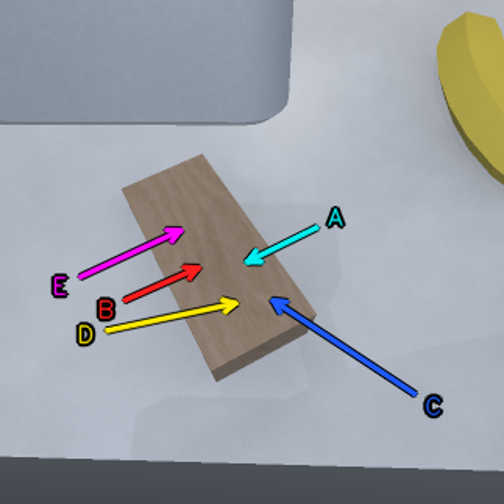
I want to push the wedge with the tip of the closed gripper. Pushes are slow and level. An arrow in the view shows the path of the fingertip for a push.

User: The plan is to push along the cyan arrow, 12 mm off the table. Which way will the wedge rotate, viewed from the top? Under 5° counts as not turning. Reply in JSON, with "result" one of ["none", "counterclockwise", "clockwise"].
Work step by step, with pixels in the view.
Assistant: The push goes from (316, 227) to (247, 261).
In the view, it goes mostly left.
The center of mass is at (221, 275).
The push's line passes through the center of mass.
Pushing left, through the center of mass, slides it with almost no turn.
Answer: {"result": "none"}
